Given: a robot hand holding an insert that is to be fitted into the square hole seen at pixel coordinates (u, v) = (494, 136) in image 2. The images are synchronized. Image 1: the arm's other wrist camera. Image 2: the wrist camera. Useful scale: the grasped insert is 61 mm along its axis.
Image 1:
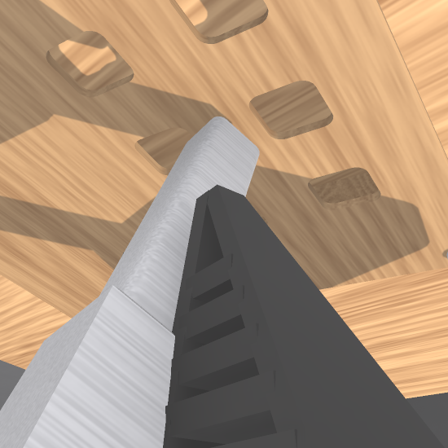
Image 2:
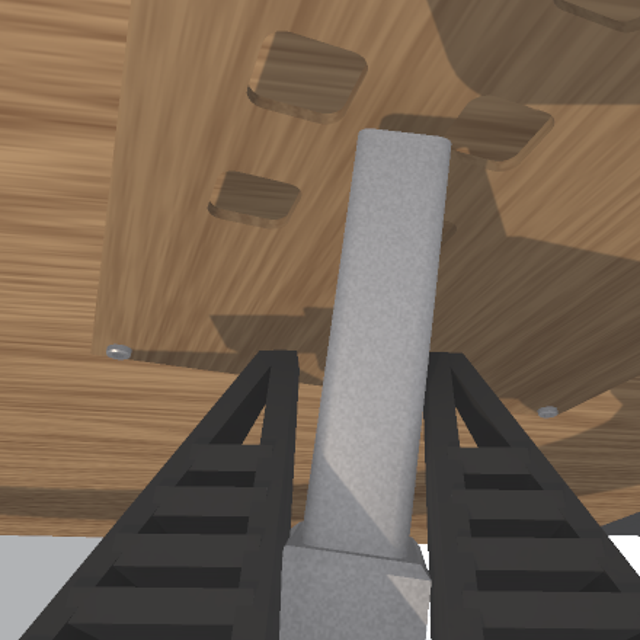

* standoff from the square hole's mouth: 5.0 mm
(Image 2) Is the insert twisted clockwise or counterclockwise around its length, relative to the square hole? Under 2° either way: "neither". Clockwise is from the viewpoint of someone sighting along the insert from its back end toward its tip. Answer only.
counterclockwise
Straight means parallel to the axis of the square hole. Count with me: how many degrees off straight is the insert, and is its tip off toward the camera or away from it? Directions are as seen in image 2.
17 degrees, toward the camera.
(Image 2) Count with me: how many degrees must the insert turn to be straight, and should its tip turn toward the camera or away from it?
17 degrees, away from the camera.
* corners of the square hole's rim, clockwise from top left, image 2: (477, 90), (563, 117), (509, 175), (430, 153)
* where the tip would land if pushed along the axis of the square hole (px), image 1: (223, 129)
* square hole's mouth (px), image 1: (172, 152)
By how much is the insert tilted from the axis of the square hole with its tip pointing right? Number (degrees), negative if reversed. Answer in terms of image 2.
11
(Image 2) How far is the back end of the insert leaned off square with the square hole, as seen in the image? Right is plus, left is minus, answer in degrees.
-11°
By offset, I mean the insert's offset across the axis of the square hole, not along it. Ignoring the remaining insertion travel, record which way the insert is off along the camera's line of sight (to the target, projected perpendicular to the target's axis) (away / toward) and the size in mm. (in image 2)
Toward, 5.1 mm
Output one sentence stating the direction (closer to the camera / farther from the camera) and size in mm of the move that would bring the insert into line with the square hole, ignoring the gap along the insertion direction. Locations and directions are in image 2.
Move it 5.1 mm farther from the camera.
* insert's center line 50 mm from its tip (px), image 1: (101, 418)
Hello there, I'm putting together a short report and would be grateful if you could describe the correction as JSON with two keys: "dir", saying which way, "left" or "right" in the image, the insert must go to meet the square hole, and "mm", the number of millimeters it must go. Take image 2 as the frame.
{"dir": "right", "mm": 10.8}
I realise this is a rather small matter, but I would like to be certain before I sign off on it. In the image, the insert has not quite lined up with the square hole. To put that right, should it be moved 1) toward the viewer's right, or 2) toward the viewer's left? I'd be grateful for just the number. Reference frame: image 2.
1
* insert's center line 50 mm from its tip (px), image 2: (344, 628)
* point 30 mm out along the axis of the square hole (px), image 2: (527, 366)
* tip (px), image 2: (403, 150)
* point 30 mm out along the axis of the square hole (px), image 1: (149, 302)
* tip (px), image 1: (221, 150)
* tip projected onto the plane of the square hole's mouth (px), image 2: (401, 118)
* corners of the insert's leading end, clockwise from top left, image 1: (181, 147), (218, 112), (263, 152), (224, 185)
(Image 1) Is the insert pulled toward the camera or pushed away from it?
pulled
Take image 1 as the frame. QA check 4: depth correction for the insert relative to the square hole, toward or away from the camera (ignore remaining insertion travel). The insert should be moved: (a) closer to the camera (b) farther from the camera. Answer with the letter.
b
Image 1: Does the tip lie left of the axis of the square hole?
no
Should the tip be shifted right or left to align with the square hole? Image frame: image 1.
left
